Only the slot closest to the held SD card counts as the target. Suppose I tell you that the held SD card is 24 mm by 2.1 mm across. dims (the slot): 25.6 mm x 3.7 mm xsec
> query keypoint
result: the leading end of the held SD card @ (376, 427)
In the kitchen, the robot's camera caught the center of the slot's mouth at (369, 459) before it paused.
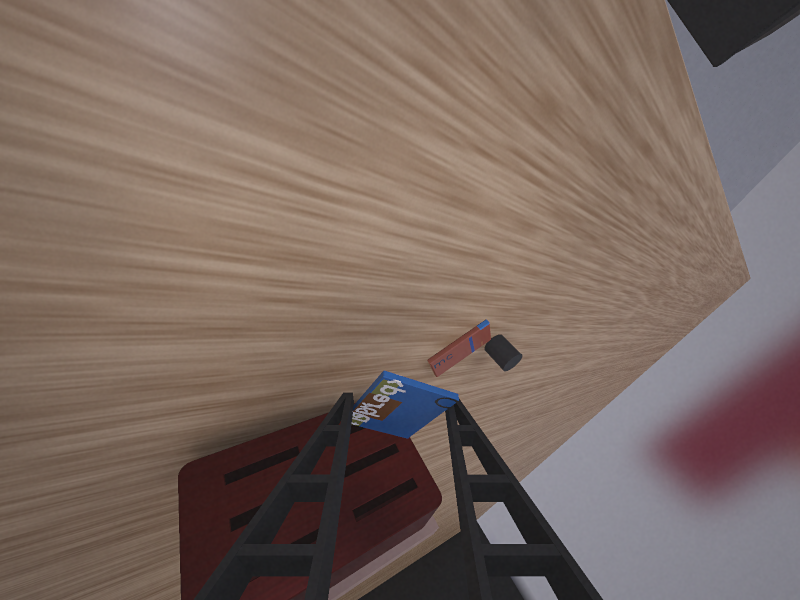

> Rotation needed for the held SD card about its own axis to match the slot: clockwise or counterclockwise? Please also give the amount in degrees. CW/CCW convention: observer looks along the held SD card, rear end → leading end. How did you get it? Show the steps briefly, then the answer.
Across its leading end, its midline runs from (343, 419) to (407, 435)
Matched to the slot, that would run from (345, 438) to (404, 418)
So it's rolled about 30° clockwise
Final answer: 30° counterclockwise
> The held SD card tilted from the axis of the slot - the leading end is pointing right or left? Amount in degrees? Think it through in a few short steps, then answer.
Leading end at (376, 427)
30 mm back along its center line: (419, 388)
If it were straight, that would be at (392, 372)
The difference has a component of 30.4 px right
At about 3.54 px/mm, that's 30.4 / 3.54 = 8.6 mm
Its rear end leans asin(8.6 / 30) = 17° that way, so its leading end points left
Final answer: 17° left
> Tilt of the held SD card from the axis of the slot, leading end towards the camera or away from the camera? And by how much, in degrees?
3° away
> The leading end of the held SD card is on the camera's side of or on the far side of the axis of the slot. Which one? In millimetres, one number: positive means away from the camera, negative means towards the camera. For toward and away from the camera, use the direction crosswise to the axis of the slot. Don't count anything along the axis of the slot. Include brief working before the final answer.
Leading end at (376, 427), slot at (369, 459)
Gap along the axis ≈ 27.2 mm
Pushed straight in, it lands at (366, 463)
Its miss has a component of 4.8 px towards the camera
Scale that way ≈ 2.58 px/mm
Offset = 4.8 / 2.58 = 1.9 mm
Final answer: -1.9
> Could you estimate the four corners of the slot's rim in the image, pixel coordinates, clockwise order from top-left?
(337, 469), (395, 443), (399, 451), (341, 478)
